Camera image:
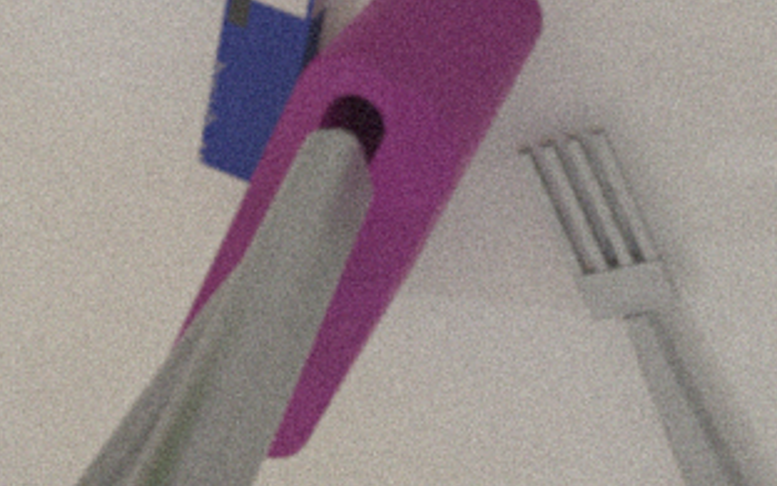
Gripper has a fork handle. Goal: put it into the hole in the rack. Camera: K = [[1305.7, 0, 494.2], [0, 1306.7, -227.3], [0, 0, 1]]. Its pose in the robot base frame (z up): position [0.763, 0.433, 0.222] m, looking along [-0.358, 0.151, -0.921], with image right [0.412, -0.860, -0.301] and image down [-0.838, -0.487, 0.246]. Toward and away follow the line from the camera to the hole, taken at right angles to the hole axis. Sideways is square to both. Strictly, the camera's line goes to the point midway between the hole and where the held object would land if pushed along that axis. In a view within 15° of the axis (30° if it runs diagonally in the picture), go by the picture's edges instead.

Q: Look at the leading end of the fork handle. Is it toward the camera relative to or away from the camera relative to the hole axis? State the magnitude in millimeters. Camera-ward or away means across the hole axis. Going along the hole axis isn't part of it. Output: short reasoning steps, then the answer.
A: Leading end at (345, 154), hole at (348, 136)
Gap along the axis ≈ 12.7 mm
Pushed straight in, it lands at (377, 113)
Its miss has a component of 36.5 px toward the camera
Scale that way ≈ 5.13 px/mm
Offset = 36.5 / 5.13 = 7.1 mm
Answer: Toward, 7.1 mm

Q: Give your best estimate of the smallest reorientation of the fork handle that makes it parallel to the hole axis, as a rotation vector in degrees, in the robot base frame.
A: [-9, 3, 0]

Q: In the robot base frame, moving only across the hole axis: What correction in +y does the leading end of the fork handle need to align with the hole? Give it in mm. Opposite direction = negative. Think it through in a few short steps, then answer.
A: Move right ≈ -1.4 mm, along [-0.17, -0.99, 0.00]
Move away from the camera ≈ 7.1 mm, along [-0.99, 0.17, 0.00]
y: -1.4 × -0.99 + 7.1 × 0.17 = 2.6 mm
Answer: 2.6

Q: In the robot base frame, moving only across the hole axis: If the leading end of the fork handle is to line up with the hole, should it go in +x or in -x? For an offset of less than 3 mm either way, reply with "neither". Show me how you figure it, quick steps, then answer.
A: Move right ≈ -1.4 mm, along [-0.17, -0.99, 0.00]
Move away from the camera ≈ 7.1 mm, along [-0.99, 0.17, 0.00]
x: -1.4 × -0.17 + 7.1 × -0.99 = -6.8 mm
Answer: -x

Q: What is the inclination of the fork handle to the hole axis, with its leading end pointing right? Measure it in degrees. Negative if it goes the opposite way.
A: -9

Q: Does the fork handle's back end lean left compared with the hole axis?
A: No

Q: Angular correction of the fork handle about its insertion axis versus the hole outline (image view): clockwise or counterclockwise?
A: clockwise

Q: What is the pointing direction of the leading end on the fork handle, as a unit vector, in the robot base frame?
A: [0.05, 0.15, -0.99]

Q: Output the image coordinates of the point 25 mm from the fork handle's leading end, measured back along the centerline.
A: (291, 272)

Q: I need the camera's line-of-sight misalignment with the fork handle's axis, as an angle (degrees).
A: 41°

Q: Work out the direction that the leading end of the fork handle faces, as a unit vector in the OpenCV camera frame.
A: [0.18, -0.36, 0.92]

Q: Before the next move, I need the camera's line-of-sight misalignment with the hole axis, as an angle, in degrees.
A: 38°

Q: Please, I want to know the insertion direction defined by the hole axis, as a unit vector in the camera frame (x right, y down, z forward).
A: [0.30, -0.25, 0.92]

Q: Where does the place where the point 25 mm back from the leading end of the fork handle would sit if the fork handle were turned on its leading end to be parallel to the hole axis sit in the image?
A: (269, 251)

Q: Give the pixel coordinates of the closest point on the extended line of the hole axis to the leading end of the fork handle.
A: (315, 178)
